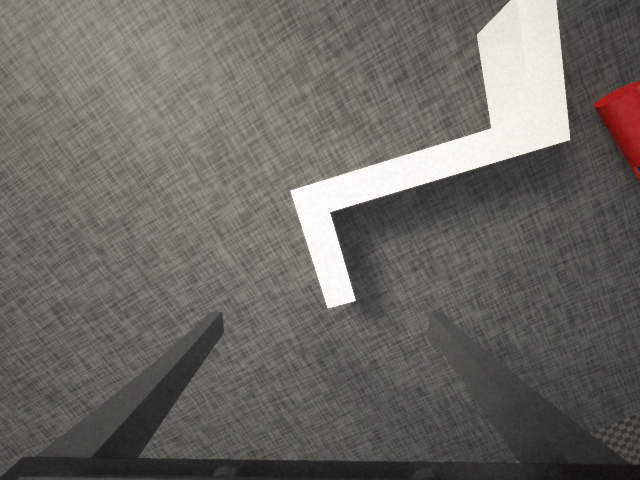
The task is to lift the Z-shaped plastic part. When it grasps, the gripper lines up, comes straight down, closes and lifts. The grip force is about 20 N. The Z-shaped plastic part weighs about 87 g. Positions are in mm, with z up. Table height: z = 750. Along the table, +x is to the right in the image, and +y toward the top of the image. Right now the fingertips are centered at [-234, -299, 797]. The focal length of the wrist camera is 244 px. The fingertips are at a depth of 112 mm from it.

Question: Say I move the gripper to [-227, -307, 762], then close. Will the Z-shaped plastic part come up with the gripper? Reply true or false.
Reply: false

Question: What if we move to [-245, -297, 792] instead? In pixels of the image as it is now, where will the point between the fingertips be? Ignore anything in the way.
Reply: [301, 312]

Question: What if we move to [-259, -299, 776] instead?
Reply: [278, 301]

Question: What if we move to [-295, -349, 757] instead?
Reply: [231, 359]

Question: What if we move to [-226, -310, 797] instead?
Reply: [341, 344]

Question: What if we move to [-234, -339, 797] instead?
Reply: [324, 397]

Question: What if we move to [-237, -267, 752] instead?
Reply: [319, 235]

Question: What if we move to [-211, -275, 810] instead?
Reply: [386, 282]
